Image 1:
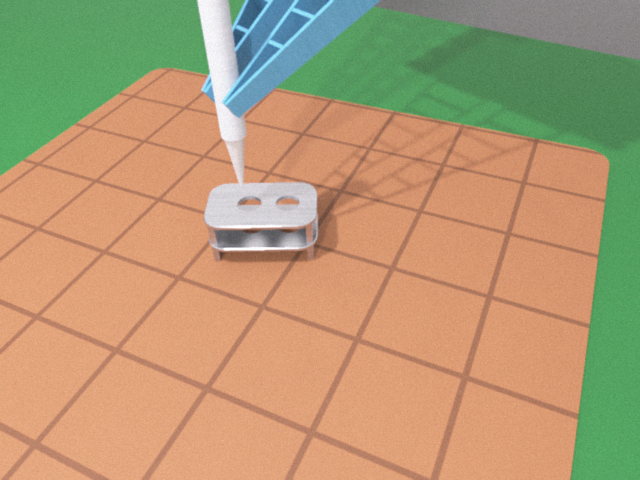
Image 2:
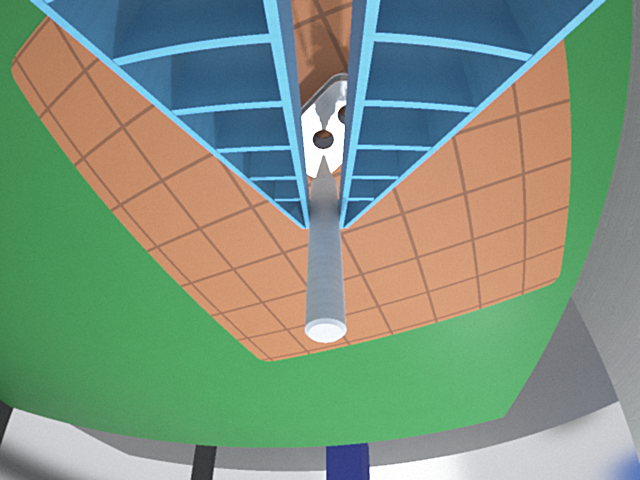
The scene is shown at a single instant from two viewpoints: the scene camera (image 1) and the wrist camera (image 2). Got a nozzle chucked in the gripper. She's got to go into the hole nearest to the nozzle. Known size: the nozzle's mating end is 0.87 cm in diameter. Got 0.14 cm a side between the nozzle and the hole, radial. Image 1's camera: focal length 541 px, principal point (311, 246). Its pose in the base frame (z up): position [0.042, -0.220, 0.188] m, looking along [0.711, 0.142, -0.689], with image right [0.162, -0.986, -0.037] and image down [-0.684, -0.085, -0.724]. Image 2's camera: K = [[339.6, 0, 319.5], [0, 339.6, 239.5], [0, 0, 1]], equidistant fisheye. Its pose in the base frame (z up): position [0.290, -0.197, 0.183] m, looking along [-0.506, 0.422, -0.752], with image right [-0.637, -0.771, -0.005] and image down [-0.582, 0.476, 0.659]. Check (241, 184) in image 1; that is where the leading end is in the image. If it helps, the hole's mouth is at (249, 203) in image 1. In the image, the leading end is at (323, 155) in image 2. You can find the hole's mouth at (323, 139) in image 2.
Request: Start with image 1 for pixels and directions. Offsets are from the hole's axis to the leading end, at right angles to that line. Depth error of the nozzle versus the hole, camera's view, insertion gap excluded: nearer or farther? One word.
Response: nearer
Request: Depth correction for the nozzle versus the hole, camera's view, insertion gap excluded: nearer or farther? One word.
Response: farther
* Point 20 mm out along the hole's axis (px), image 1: (244, 169)
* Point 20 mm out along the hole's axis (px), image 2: (323, 157)
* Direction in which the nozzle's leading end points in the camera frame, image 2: [0.00, -0.66, 0.75]
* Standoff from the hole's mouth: 12.8 mm
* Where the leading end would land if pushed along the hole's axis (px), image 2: (323, 144)
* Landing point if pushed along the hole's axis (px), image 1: (245, 206)
